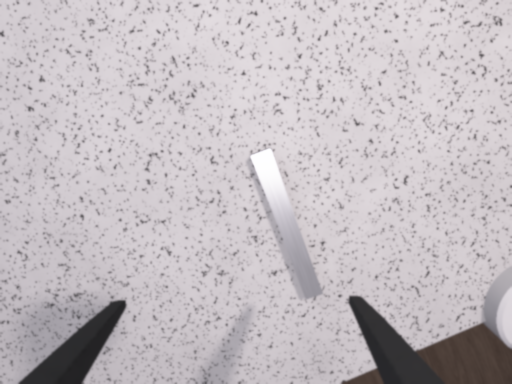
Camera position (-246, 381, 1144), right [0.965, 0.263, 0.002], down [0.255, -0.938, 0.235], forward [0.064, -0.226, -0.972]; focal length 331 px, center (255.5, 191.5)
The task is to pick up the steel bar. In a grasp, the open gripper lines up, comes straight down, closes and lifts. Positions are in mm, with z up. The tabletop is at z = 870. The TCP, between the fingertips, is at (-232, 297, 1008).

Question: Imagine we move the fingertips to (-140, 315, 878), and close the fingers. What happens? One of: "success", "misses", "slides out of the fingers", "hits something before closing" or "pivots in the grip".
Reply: hits something before closing

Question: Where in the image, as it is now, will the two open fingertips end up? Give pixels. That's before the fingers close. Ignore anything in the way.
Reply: (295, 224) and (415, 221)

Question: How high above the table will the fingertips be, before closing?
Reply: 8 mm

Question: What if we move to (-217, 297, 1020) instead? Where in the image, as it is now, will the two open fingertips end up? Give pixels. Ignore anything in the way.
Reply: (151, 327) and (390, 322)

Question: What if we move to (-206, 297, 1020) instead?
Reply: (174, 333) and (412, 328)

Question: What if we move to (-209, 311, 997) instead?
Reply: (185, 277) and (395, 273)

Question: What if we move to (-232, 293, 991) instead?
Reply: (137, 291) and (337, 287)

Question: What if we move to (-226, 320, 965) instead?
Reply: (172, 228) and (350, 225)

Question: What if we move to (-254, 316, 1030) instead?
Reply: (55, 279) and (326, 274)

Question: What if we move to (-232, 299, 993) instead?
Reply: (138, 283) and (342, 279)
